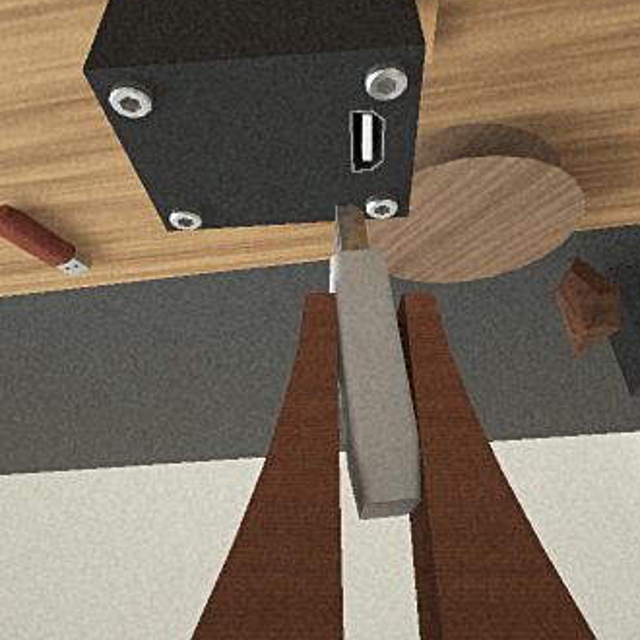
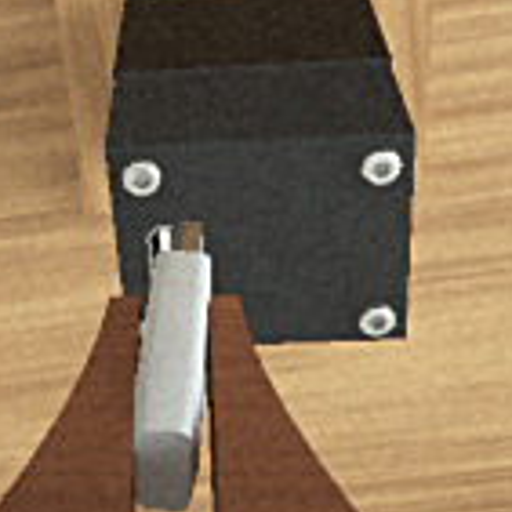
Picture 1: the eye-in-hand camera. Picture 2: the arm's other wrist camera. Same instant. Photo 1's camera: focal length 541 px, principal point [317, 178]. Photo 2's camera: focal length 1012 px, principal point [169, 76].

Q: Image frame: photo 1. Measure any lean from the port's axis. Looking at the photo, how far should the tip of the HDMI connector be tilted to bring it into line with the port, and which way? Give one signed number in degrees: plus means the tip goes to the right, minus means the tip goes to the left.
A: 3°

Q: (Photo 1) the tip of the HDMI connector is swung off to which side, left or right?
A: left

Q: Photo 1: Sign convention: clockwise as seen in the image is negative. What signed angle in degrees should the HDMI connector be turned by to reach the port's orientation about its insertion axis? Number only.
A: 4

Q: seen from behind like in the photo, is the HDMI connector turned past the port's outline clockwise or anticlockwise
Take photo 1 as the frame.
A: clockwise

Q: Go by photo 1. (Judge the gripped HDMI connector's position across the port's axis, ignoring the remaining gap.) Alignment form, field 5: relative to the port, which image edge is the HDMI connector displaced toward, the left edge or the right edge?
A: Left edge

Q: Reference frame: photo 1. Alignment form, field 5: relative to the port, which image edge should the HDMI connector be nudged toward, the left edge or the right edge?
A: Right edge

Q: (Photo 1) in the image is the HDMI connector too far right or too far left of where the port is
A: too far left

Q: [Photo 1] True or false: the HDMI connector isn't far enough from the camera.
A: False

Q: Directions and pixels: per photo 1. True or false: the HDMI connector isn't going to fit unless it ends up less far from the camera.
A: True

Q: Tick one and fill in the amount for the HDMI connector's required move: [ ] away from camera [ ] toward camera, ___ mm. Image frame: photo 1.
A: Toward camera, 9.0 mm
